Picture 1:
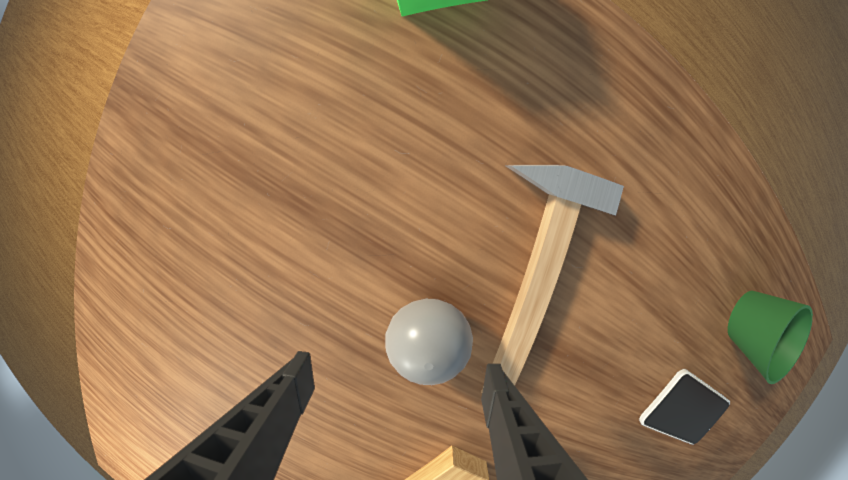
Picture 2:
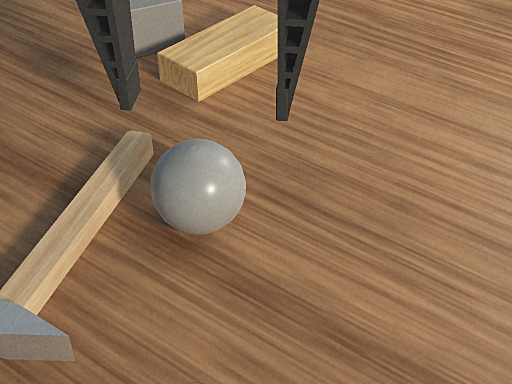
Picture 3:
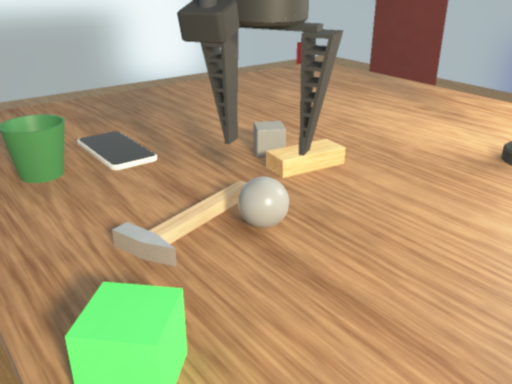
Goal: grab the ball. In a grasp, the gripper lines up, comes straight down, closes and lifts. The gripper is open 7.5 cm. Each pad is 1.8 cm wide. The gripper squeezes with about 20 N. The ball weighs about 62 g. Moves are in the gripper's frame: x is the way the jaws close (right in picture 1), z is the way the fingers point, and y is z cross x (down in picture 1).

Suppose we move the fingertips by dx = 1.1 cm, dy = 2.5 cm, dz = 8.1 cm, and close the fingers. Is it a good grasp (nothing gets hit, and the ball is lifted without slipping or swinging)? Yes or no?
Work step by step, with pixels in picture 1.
Open fingertips: [367, 334] and [478, 339]
Their height above the table: 2.7 cm
Way in: clear.
The fingers overlap it by 3.1 cm from their tips.
Width at the pads: 5.7 cm
Once gripped, the pads press on it head-on.
Weight: about 62 g
Center of mass: [429, 341], 0.2 cm horizontally from the middle of where it's gripped
The pads can hold that.
Answer: Yes

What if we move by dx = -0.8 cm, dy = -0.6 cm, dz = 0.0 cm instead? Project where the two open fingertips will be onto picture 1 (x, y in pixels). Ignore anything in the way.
[294, 357] and [466, 371]

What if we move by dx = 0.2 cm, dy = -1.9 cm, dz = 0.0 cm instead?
[313, 335] and [495, 345]

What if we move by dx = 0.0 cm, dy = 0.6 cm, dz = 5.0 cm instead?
[340, 331] and [470, 338]

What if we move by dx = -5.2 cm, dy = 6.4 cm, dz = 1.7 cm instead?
[255, 425] and [374, 445]

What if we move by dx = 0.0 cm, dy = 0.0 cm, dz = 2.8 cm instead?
[329, 340] and [476, 348]

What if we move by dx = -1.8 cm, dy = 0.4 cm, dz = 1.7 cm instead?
[290, 353] and [440, 367]
